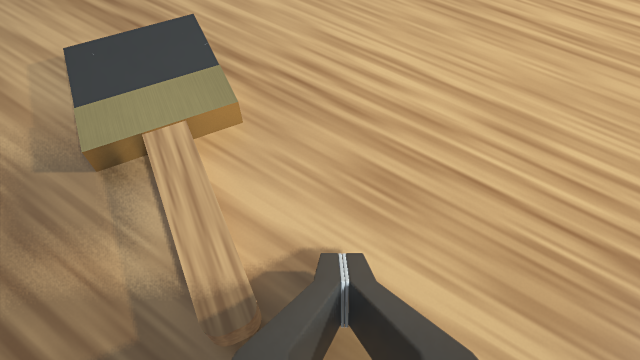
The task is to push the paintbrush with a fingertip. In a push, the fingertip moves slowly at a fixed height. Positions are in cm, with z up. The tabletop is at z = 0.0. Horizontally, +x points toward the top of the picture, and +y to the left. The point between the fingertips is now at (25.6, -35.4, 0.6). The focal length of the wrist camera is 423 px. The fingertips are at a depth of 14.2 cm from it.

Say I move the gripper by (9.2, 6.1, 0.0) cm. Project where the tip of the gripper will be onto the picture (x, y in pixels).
(202, 83)

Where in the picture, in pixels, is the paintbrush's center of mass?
(163, 121)

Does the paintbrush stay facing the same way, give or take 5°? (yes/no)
no
